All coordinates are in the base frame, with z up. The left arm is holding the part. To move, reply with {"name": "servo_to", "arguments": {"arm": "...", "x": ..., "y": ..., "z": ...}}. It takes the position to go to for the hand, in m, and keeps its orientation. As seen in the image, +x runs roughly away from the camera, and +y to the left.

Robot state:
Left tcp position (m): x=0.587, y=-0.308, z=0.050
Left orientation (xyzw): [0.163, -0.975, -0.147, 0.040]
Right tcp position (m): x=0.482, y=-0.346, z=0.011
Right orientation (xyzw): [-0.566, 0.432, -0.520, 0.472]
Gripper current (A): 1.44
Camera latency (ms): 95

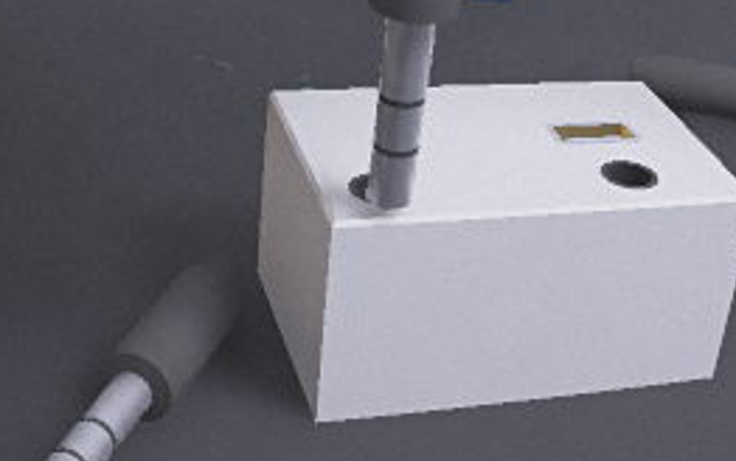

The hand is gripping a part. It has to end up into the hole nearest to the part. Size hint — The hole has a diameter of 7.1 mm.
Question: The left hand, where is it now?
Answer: x=0.587, y=-0.308, z=0.050
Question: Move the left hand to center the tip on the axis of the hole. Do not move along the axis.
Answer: {"name": "servo_to", "arguments": {"arm": "left", "x": 0.594, "y": -0.306, "z": 0.050}}
